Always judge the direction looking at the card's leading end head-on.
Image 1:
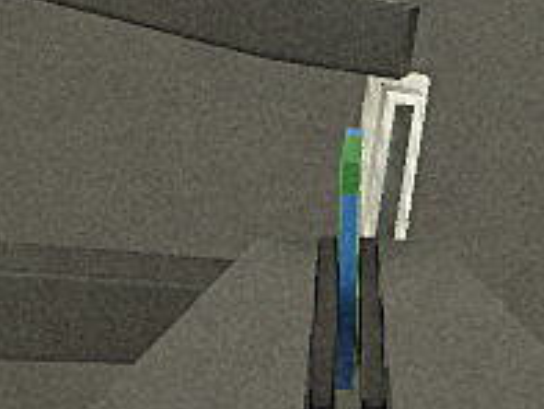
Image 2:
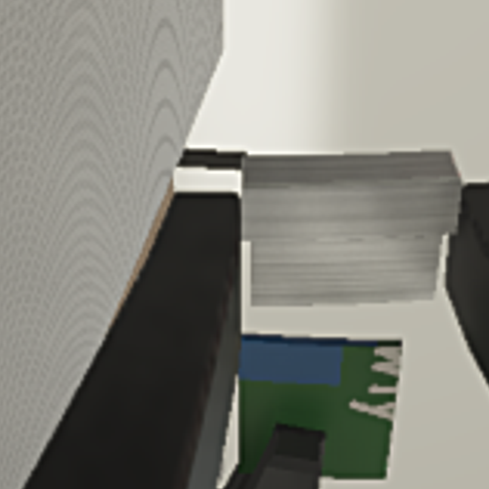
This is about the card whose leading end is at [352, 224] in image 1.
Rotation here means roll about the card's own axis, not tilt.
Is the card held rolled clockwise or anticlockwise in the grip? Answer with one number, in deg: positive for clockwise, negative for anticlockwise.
-2

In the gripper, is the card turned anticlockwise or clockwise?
anticlockwise
